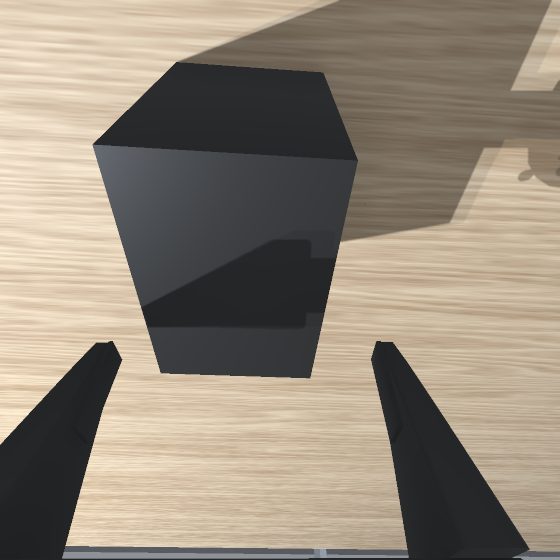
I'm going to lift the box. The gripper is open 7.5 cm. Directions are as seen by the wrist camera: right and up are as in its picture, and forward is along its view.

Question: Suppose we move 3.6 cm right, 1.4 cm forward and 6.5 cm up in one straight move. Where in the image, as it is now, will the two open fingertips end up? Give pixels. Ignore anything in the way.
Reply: [244, 146] and [468, 146]

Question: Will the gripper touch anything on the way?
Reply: Yes.
